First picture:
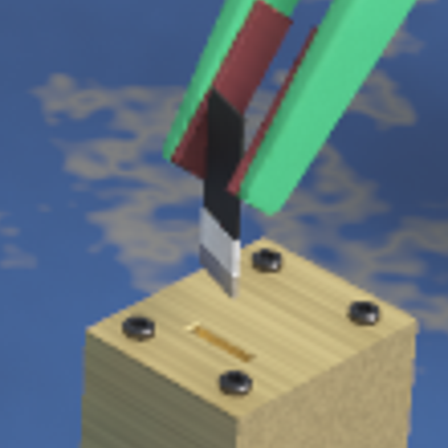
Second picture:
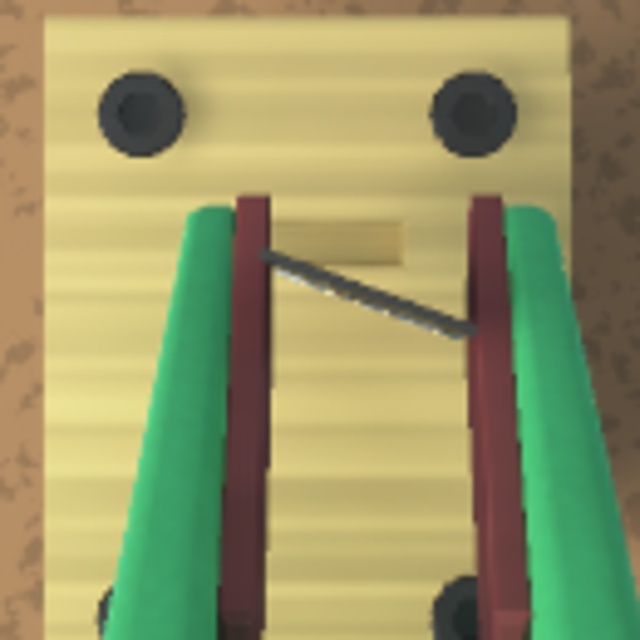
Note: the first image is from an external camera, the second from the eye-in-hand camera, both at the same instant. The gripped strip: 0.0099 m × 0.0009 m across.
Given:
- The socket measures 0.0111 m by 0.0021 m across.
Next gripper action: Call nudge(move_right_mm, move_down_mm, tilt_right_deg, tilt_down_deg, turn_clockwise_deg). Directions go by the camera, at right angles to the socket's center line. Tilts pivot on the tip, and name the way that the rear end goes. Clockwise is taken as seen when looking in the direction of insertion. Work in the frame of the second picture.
nudge(-3.9, -3.1, 1, 2, -20)
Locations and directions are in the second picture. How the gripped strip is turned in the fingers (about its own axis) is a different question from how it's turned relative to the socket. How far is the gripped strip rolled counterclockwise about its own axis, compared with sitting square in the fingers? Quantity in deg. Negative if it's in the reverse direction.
-20
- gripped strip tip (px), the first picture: [218, 281]
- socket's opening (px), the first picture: [221, 342]
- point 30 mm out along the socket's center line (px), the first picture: [231, 164]
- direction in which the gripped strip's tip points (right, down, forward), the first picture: [0.04, 0.91, 0.41]
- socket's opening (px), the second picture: [302, 243]
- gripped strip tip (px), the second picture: [372, 300]
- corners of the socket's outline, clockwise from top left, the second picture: [204, 225], [401, 225], [401, 262], [204, 262]
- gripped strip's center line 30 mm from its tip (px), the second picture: [368, 292]
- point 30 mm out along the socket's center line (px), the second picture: [293, 240]
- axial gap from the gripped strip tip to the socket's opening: 7.3 mm
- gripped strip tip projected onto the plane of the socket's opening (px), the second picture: [371, 298]
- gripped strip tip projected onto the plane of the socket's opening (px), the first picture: [215, 323]
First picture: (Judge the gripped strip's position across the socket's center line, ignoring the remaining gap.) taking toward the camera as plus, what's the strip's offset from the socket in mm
-4.9 mm
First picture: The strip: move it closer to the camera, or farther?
Closer
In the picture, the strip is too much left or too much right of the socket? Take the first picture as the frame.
Too much left
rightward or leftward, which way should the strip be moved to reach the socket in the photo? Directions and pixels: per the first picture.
rightward
